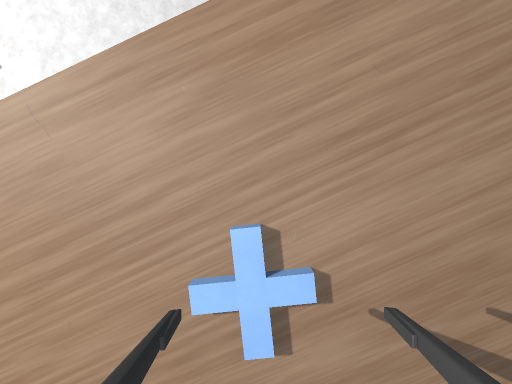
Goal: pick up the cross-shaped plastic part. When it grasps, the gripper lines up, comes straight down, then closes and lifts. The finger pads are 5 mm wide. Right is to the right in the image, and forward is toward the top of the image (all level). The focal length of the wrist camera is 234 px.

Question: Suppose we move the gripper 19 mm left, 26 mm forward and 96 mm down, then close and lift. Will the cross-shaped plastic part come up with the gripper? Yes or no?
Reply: No

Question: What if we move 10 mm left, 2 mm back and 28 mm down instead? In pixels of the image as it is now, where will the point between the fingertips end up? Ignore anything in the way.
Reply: [258, 289]

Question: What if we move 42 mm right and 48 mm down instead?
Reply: [338, 271]

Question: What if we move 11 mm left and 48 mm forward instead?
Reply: [258, 205]

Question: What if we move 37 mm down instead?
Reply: [275, 278]

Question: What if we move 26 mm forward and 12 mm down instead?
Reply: [279, 246]

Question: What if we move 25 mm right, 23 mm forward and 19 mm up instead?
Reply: [360, 280]

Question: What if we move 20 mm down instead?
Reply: [278, 291]
